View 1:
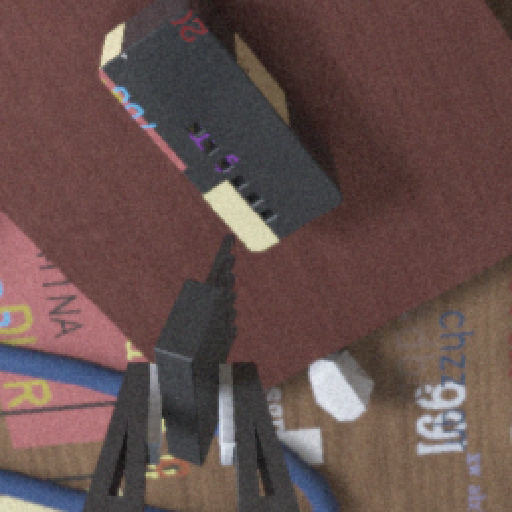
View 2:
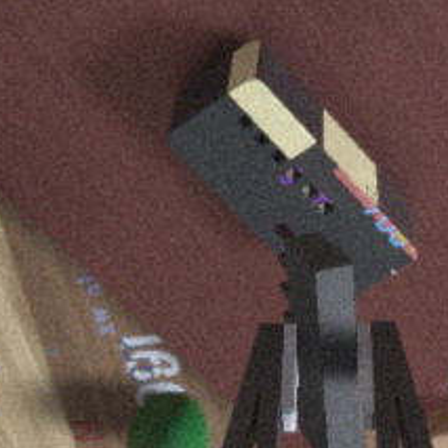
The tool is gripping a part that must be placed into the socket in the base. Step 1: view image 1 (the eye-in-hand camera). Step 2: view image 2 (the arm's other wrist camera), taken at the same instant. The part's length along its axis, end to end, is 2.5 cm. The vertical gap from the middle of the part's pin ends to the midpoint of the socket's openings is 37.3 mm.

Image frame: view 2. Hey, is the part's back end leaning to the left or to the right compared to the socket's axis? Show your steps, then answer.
Leading end at x=285, y=300
20 mm back along its center line: x=328, y=353
If it were straight, that would be at x=281, y=391
The difference has a component of 44.9 px to the right
At about 6.71 px/mm, that's 44.9 / 6.71 = 6.7 mm
Its back end leans asin(6.7 / 20) = 20° that way, so its leading end points to the left
=> right
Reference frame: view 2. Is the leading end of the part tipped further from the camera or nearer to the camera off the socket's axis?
further
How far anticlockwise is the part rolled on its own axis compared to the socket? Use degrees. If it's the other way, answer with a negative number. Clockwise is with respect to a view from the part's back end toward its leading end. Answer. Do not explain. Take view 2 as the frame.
-37
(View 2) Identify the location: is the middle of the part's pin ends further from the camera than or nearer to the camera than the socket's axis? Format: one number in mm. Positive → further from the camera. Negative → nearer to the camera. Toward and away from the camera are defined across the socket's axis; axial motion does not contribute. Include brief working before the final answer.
View 2: leading end at x=285, y=300, socket at x=285, y=166
View 1: leading end at x=232, y=284, socket at x=232, y=173
Let g be the gap along the axis, d the offset away from view 2's camera, and s the offset to the right in view 2
s ≈ 1.4 mm
In view 2 it looks 21.9 mm out along the axis: 0.57 g + 0.82 d = 21.9
In view 1 it looks 18.8 mm out along the axis: 0.53 g - 0.84 d - 0.13 s = 18.8
Solving: g = 37.2 mm, d = 0.9 mm
=> 0.9
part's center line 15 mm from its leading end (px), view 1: x=201, y=357
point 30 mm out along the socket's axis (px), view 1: x=238, y=263
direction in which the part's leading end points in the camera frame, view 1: [0.36, -0.64, 0.68]
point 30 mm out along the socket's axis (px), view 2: x=279, y=266
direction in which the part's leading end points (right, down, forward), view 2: [-0.35, -0.15, 0.92]
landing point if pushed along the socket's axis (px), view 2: x=292, y=170
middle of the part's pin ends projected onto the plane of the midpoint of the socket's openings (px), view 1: x=225, y=169
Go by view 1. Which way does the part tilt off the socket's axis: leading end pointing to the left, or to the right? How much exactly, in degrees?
22° right
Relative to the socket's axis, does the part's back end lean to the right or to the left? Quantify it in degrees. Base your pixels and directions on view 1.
22° left
